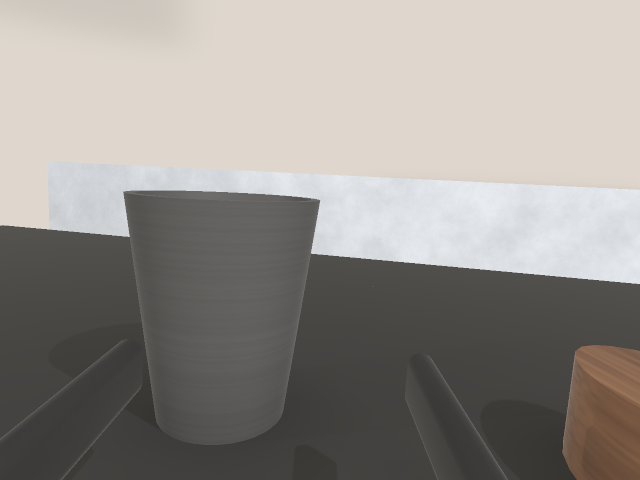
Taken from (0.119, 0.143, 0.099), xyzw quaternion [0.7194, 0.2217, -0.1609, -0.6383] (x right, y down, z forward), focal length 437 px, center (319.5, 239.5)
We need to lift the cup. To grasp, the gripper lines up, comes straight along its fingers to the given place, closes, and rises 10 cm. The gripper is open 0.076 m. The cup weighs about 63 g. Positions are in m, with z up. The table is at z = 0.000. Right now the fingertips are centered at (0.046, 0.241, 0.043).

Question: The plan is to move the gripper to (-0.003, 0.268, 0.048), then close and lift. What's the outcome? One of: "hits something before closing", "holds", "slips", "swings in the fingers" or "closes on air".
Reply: holds

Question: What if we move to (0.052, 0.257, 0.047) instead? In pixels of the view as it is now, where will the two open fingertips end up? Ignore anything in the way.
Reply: (201, 342) and (441, 353)

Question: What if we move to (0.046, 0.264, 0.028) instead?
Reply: (204, 383) and (426, 394)

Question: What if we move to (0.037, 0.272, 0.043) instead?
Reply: (204, 329) and (413, 340)

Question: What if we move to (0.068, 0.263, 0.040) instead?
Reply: (254, 369) and (498, 380)

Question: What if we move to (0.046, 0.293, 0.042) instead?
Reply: (259, 324) and (452, 334)
